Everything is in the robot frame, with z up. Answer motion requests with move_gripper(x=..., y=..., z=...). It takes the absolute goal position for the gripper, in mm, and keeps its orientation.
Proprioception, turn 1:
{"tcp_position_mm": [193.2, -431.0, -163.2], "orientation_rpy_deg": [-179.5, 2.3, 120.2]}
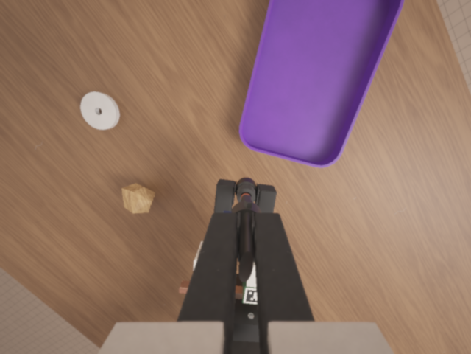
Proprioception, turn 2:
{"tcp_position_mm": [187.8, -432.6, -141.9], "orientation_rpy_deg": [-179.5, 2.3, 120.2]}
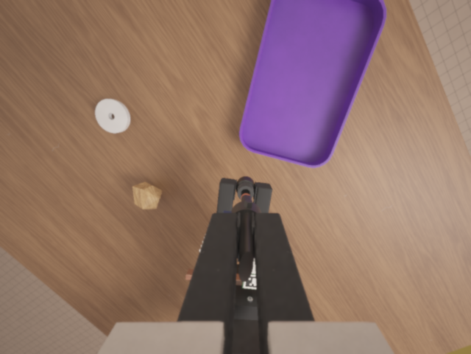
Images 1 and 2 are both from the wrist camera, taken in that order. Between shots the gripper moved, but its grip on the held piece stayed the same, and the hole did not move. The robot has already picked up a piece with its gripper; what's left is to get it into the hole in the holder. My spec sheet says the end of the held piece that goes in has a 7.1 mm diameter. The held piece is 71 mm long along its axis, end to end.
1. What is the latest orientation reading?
[-179.5, 2.3, 120.2]
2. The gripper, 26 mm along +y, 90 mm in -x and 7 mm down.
move_gripper(x=97.8, y=-406.6, z=-148.9)
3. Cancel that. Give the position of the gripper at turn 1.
[193.2, -431.0, -163.2]
